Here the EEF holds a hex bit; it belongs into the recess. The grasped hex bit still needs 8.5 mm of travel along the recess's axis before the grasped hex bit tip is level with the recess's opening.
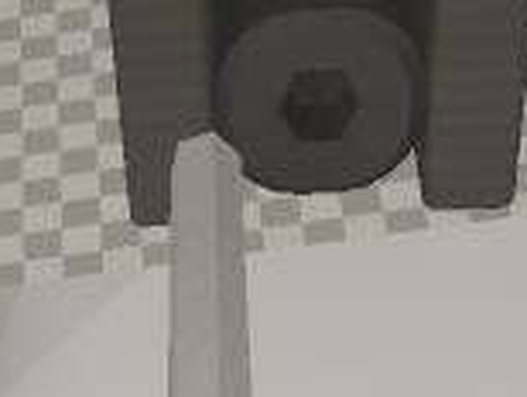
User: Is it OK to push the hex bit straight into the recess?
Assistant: Not yet. Turn the hex bit 14.2° clockwise, as seen from its tail end. Shift the hex bit 0.97 cm right. Then slide it straight in.
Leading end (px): [205, 164]
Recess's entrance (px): [319, 111]
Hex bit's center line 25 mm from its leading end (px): [208, 340]
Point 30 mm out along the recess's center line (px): [332, 312]
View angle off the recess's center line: 26.4°
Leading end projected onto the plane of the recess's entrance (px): [207, 113]
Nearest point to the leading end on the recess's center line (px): [322, 162]
